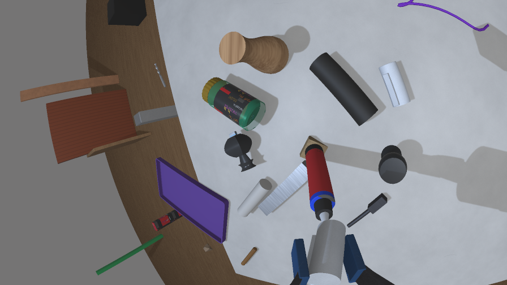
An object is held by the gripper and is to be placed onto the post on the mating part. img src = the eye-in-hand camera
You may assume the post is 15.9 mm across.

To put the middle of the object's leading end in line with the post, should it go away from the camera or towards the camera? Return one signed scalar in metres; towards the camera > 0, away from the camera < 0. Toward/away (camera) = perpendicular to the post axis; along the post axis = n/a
-0.0073

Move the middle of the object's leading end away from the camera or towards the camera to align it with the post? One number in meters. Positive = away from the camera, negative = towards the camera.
0.0073
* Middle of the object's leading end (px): [331, 228]
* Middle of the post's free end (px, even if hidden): [325, 222]
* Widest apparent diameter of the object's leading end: 28 px
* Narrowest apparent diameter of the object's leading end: 18 px
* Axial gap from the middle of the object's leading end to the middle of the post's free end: 0.0132 m
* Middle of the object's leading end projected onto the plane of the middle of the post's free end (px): [329, 215]
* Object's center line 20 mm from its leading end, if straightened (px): [334, 251]
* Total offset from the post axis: 0.0084 m
